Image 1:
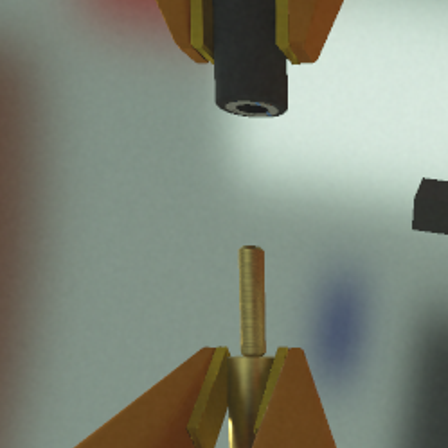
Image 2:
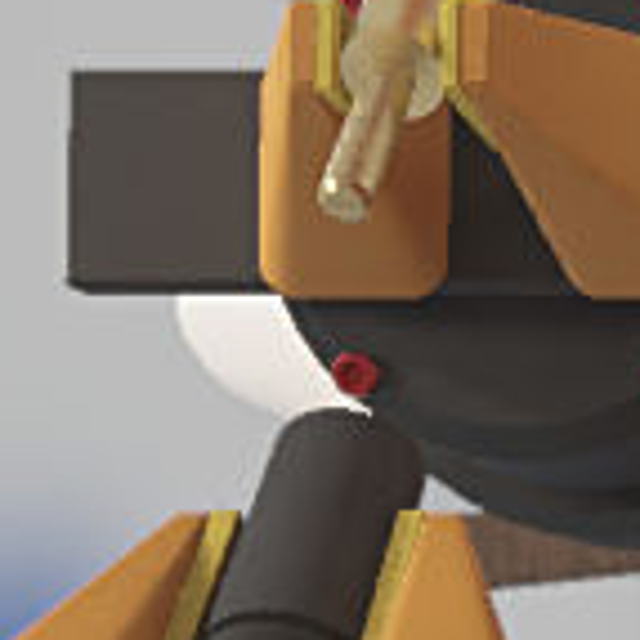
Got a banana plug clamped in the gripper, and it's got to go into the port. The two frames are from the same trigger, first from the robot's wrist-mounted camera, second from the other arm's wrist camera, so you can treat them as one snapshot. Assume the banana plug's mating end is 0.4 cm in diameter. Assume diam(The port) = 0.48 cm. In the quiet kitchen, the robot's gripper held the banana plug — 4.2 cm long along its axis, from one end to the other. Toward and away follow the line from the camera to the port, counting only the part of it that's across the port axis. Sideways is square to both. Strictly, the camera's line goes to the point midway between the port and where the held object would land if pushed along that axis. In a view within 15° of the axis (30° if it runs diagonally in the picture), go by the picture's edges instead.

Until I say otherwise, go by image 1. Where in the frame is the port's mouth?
(252, 108)
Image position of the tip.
(251, 246)
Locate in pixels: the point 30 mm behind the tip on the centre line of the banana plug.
(254, 428)
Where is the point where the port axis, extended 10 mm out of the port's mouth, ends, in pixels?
(253, 176)
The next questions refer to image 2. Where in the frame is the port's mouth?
(352, 460)
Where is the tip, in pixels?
(344, 203)
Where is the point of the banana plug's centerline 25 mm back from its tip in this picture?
(409, 30)
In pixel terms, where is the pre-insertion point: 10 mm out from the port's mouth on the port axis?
(381, 368)
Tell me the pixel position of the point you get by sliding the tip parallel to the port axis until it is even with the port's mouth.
(280, 373)
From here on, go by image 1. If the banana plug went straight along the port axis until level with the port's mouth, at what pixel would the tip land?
(248, 122)
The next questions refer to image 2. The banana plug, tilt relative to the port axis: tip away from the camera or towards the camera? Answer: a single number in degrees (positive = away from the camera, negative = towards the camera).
0
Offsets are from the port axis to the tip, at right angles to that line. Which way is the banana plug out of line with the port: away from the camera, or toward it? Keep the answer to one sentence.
It is out of line toward the camera.
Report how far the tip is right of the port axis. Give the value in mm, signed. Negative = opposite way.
-6
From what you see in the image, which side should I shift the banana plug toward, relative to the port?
The right
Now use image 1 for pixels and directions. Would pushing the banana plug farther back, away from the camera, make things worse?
Yes
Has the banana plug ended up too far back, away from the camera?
Yes
